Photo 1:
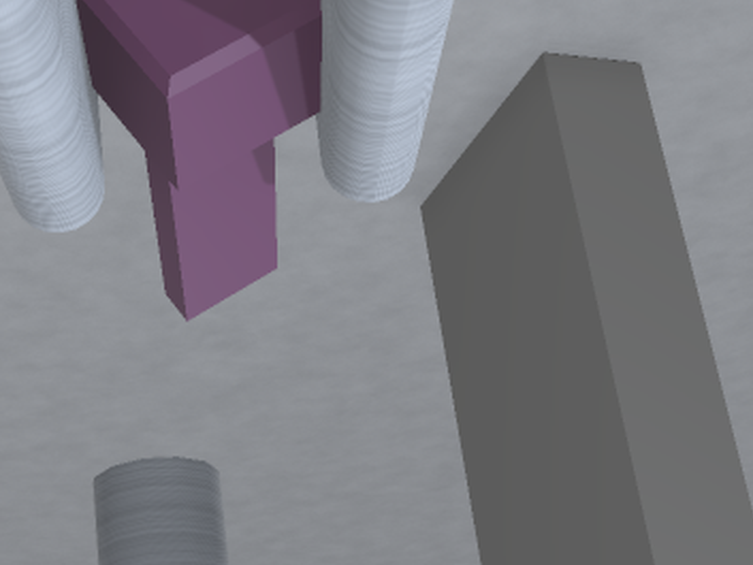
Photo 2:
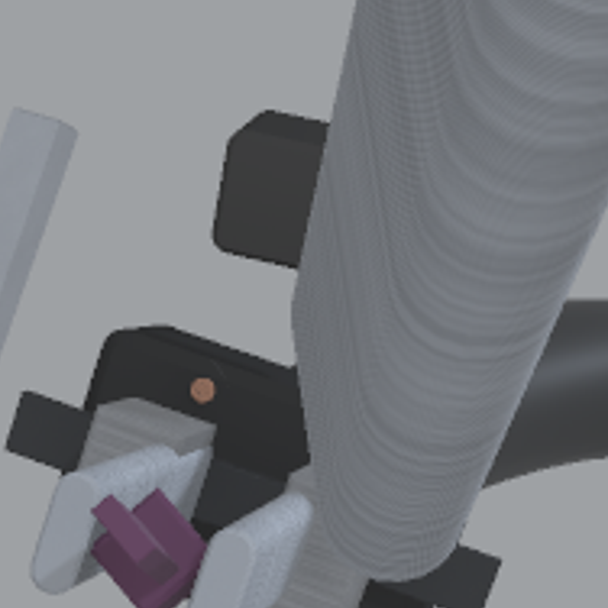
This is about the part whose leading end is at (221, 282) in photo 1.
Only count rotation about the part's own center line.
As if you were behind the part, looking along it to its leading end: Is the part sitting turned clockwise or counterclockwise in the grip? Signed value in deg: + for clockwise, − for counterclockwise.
-29

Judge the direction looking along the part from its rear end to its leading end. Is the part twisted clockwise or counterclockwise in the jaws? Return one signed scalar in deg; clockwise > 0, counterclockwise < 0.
-29

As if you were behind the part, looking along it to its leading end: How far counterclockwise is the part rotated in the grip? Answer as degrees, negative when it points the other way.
29
